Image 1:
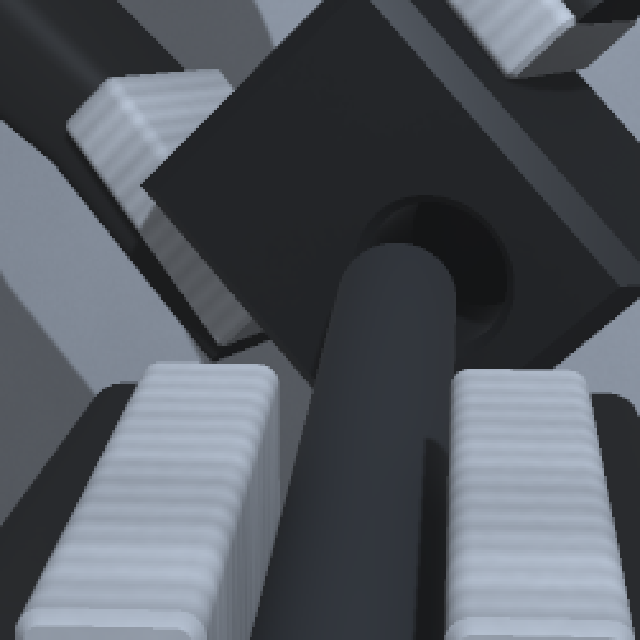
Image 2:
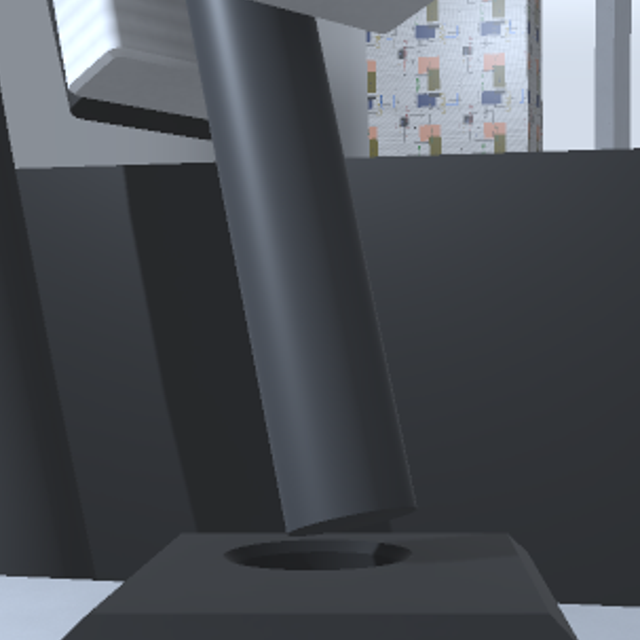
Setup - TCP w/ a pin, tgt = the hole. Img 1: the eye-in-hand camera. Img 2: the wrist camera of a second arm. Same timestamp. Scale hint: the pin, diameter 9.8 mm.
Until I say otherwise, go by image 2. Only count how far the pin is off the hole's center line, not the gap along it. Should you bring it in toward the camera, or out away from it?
Out away from it
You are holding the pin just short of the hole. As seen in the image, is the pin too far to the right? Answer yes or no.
Yes
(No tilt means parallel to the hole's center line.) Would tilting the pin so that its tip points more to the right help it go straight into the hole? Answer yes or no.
no
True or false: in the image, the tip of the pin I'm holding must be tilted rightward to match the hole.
False
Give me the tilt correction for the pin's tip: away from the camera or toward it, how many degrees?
Away from the camera, 14°
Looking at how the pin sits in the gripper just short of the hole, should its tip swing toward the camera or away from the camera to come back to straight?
Its tip should swing 14° away from the camera.
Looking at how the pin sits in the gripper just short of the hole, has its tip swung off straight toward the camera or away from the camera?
Its tip has swung 14° toward the camera.
